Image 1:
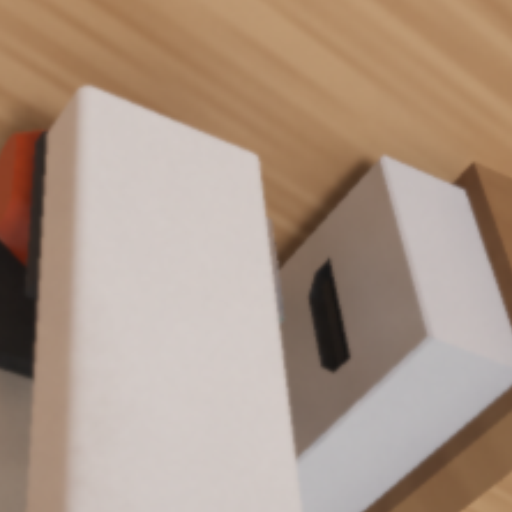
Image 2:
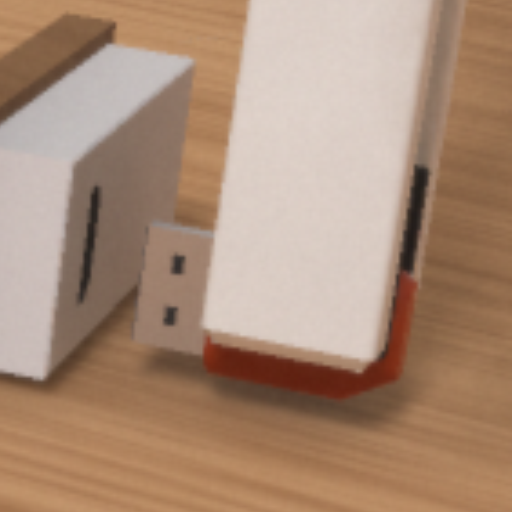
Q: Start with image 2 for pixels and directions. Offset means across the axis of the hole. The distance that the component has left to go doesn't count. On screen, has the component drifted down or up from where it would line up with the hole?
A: Down
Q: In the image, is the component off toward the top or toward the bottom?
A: Bottom
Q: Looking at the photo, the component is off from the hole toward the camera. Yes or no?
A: No
